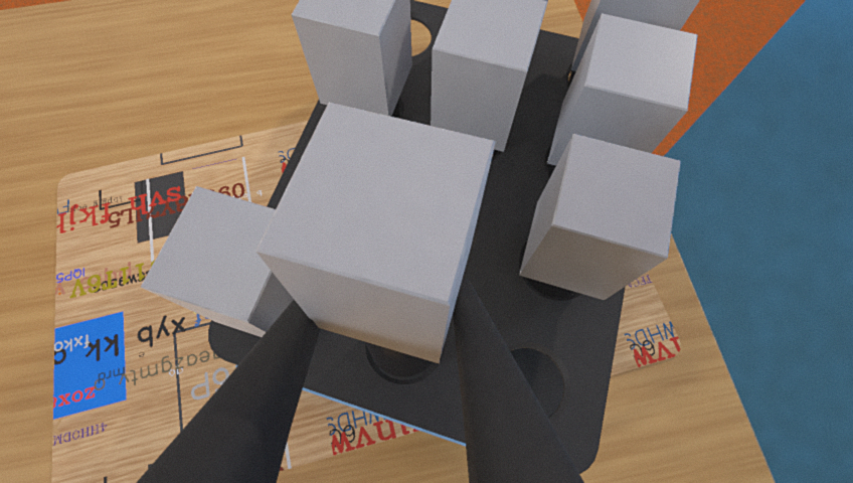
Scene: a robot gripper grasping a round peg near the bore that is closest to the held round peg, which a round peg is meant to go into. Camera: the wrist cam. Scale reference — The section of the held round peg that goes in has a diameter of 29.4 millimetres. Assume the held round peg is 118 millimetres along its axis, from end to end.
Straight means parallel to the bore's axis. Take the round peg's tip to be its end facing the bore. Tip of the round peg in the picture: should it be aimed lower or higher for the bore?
higher
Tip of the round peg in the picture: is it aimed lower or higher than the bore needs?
lower
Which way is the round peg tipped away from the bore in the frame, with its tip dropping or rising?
dropping
